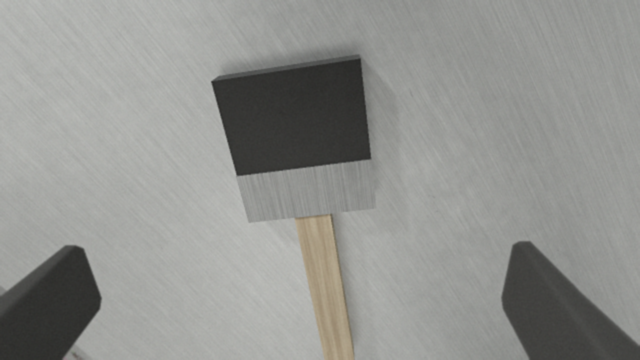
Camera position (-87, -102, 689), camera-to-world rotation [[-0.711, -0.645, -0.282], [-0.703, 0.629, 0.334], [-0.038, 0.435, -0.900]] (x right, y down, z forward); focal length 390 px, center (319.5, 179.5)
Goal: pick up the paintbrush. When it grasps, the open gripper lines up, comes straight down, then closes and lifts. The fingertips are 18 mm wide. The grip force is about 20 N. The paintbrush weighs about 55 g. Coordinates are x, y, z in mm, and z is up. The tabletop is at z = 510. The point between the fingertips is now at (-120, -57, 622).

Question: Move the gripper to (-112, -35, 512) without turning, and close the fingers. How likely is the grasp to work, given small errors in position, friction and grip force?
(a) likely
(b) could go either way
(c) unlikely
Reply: b

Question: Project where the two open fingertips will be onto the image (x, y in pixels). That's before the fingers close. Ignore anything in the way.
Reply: (182, 142) and (366, 138)

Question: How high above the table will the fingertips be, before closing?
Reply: 2 mm
